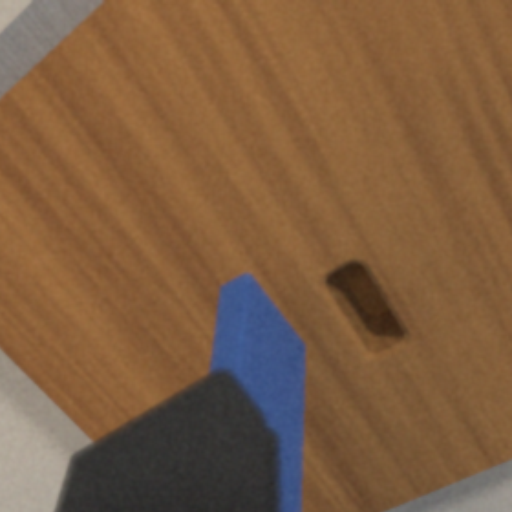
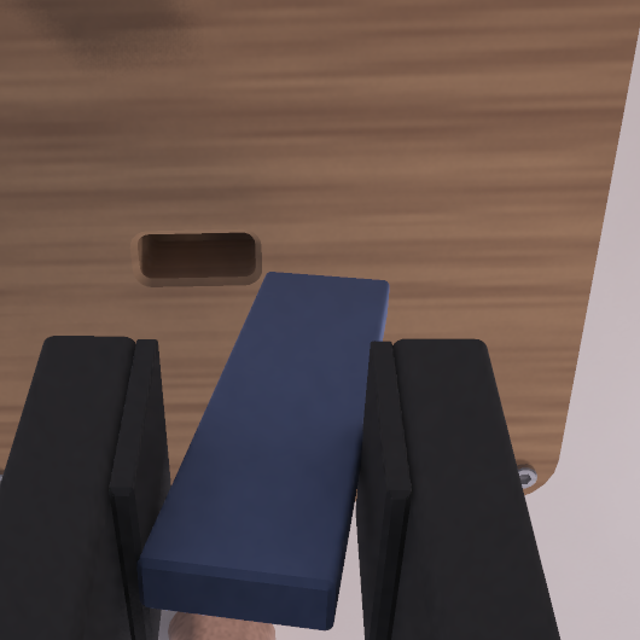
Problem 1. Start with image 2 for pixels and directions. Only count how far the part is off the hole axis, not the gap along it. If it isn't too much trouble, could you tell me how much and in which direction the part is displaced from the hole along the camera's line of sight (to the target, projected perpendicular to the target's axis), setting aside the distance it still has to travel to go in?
7.5 mm toward the camera
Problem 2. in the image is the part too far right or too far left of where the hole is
too far right
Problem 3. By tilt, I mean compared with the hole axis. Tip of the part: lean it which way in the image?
Left
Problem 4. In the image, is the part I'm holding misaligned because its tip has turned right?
Yes
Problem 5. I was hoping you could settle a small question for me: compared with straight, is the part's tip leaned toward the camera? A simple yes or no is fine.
No
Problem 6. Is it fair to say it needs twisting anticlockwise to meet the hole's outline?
Yes
